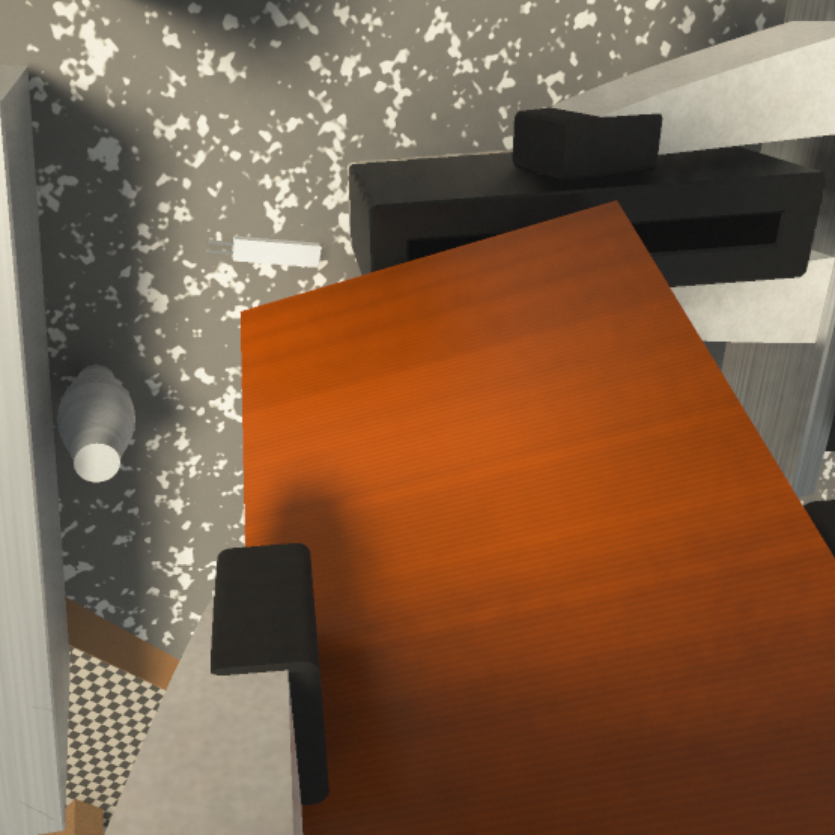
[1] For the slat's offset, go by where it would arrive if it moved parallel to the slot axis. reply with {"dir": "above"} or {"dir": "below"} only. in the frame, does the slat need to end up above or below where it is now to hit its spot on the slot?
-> {"dir": "above"}
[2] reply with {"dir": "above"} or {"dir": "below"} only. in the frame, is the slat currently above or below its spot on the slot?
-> {"dir": "below"}
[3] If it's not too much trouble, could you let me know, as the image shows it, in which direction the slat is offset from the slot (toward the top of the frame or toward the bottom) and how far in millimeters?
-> Toward the bottom of the frame, 2.5 mm
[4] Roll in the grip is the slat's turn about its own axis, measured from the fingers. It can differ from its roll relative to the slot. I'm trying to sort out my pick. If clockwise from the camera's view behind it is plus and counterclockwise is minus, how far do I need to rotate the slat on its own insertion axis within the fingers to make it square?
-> 15°
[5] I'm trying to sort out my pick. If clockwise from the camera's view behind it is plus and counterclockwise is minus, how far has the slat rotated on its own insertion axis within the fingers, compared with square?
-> -15°
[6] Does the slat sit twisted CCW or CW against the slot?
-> It sits twisted 15° CCW.
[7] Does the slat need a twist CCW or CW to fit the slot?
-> It needs a 15° twist CW.
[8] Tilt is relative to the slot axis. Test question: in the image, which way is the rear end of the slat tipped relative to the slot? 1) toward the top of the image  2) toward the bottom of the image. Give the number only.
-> 2
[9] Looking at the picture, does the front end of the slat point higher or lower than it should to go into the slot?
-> higher
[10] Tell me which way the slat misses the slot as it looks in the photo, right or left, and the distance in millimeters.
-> Left, 25.6 millimeters
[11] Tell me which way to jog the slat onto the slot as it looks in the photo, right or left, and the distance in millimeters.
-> Right, 25.6 millimeters
